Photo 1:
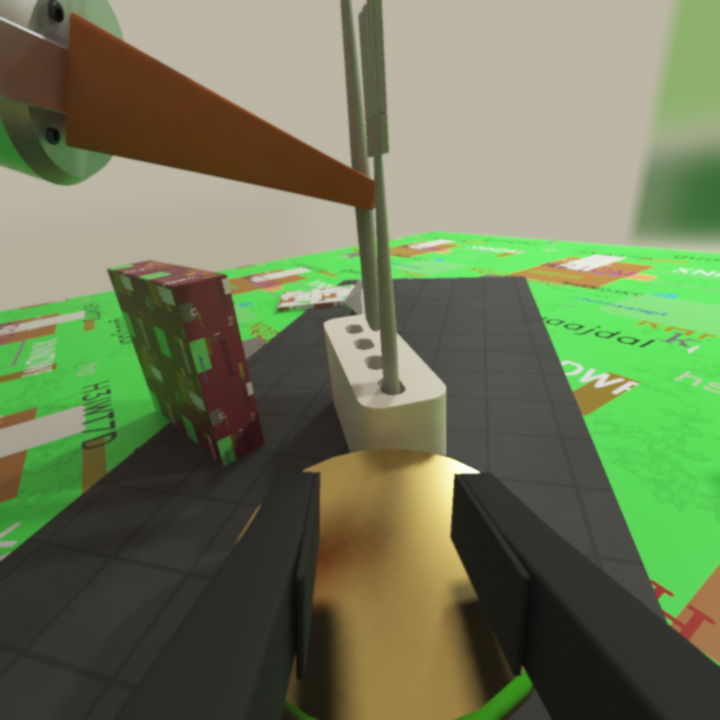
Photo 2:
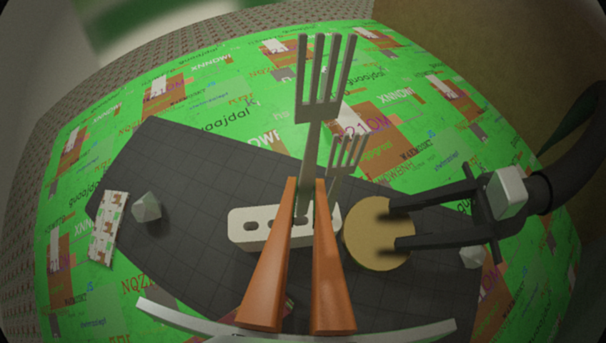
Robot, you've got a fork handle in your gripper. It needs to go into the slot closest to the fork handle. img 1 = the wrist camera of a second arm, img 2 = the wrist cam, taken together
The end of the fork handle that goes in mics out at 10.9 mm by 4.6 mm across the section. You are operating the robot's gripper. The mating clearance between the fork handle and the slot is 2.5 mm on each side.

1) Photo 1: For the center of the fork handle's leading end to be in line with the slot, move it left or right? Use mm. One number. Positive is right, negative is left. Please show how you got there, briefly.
Bottom at (374, 328), slot at (375, 362)
Gap along the axis ≈ 16.4 mm
Pushed straight in, it lands at (376, 362)
Its miss has a component of 0.9 px right
Scale that way ≈ 2.2 px/mm
Offset = 0.9 / 2.2 = 0.4 mm
Answer: -0.4

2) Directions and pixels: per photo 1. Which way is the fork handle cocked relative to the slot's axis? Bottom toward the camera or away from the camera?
Away

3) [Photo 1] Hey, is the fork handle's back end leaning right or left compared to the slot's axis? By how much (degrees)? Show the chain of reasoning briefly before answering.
Bottom at (374, 328)
50 mm back along its center line: (363, 207)
If it were straight, that would be at (365, 207)
The difference has a component of 1.6 px left
At about 2.61 px/mm, that's 1.6 / 2.61 = 0.6 mm
Its back end leans asin(0.6 / 50) = 1° that way, so its bottom points right
Answer: Left, 1°

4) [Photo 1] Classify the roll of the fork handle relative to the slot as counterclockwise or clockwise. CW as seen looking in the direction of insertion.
Counterclockwise

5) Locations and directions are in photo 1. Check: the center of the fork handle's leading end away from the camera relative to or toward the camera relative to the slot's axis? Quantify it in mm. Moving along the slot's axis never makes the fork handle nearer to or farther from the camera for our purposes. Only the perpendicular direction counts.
Toward, 0.4 mm

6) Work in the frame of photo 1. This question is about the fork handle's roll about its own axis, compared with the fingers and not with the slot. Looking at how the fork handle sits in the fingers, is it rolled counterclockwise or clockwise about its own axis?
Counterclockwise

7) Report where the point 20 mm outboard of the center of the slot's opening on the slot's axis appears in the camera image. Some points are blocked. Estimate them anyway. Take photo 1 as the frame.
(372, 320)

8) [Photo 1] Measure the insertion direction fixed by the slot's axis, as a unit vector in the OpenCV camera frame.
[0.08, 0.90, 0.42]

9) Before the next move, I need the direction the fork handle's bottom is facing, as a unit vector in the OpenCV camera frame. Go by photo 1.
[0.10, 0.88, 0.46]

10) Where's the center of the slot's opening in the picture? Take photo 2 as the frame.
(300, 220)

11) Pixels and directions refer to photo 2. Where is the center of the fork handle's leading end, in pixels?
(301, 214)

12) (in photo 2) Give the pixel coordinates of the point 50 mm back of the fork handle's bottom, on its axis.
(305, 190)

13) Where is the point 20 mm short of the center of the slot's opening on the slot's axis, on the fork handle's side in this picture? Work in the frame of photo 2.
(300, 213)

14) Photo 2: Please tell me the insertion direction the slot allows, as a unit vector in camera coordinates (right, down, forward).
[-0.02, 0.52, 0.85]

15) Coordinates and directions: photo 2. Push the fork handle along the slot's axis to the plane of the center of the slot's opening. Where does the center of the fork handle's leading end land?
(301, 220)

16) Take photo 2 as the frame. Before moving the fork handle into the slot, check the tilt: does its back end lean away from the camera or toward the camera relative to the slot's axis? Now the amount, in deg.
Toward, 1°

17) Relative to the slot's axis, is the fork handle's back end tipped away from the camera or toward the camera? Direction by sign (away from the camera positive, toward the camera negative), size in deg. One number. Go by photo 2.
-1

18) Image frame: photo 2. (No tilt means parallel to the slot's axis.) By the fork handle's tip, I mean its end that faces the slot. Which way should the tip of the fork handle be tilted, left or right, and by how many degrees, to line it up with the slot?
Right, 2 degrees
